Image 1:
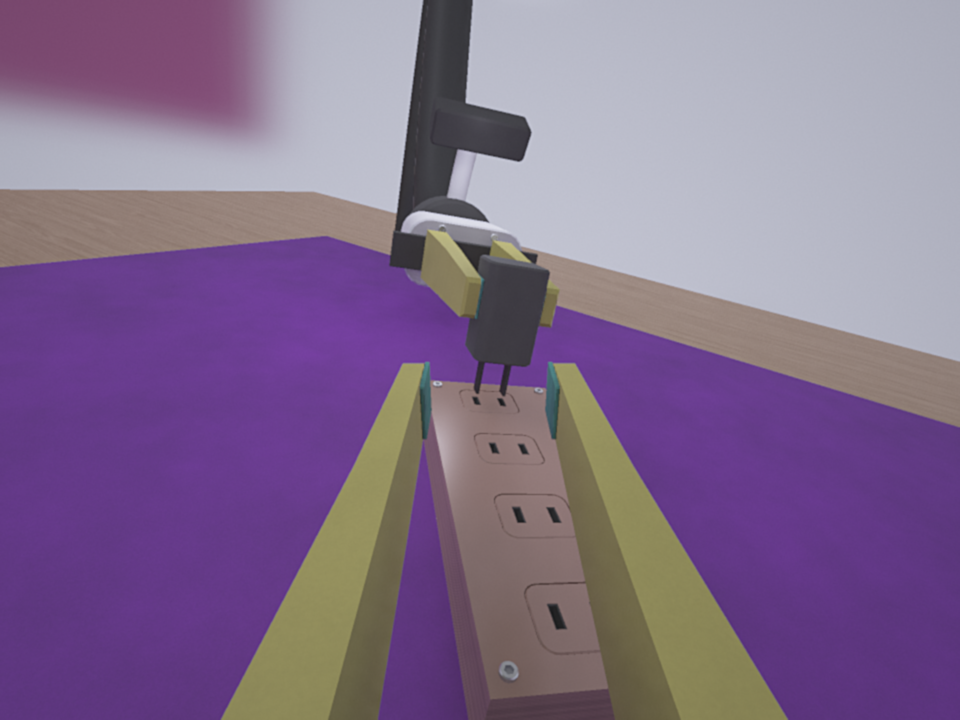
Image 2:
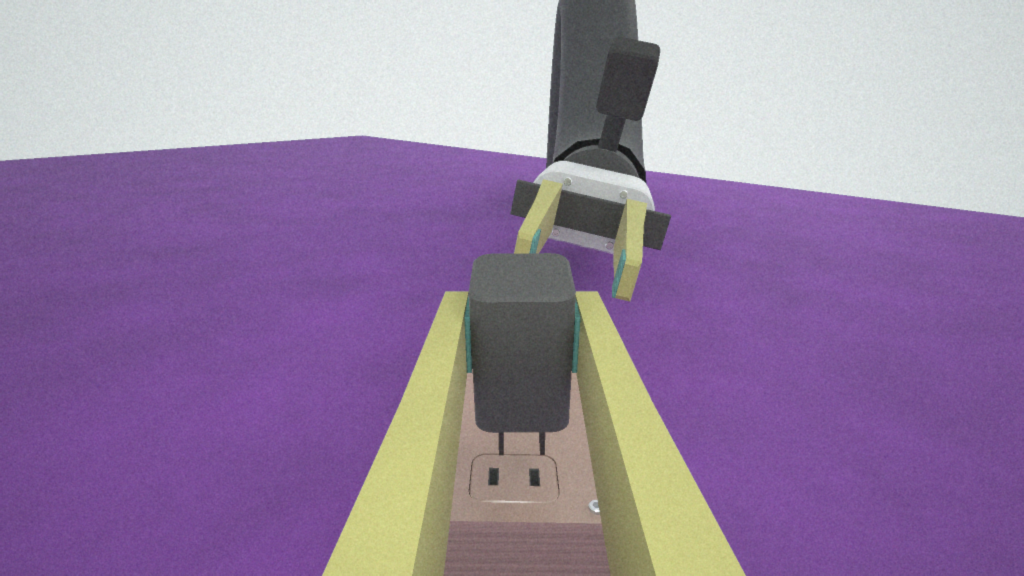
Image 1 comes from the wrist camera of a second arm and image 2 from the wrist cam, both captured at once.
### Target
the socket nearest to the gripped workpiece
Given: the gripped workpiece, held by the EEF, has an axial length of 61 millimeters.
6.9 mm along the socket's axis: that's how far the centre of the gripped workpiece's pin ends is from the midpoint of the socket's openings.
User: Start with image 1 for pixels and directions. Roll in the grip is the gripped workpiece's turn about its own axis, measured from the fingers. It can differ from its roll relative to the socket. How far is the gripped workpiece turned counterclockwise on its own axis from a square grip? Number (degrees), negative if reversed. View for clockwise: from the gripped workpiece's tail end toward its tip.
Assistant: 0
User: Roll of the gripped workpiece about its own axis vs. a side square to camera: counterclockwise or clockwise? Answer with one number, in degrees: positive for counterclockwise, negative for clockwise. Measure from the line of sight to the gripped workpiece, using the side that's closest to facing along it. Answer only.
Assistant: 17
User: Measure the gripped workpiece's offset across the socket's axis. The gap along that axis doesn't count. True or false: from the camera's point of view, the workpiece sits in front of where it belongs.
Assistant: True
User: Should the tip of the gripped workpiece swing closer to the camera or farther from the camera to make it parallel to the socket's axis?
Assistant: farther
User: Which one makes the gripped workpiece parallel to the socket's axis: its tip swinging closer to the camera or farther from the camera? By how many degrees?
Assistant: farther, 7°
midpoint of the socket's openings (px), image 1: x=489, y=401
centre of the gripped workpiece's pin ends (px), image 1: x=489, y=393
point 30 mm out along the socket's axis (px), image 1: x=500, y=344
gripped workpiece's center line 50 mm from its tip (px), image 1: x=509, y=287
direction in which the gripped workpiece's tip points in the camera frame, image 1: [-0.18, 0.94, 0.28]
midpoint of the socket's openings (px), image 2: x=514, y=476
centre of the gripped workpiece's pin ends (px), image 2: x=521, y=448
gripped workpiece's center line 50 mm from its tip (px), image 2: x=521, y=310
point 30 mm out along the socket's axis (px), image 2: x=516, y=393
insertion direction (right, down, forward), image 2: [-0.02, 0.93, 0.36]
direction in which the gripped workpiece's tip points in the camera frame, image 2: [0.01, 0.89, 0.46]
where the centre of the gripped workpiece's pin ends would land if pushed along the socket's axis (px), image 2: x=521, y=466
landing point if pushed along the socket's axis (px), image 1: x=486, y=406
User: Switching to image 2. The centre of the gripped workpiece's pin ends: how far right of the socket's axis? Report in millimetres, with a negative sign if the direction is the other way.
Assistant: 2.1
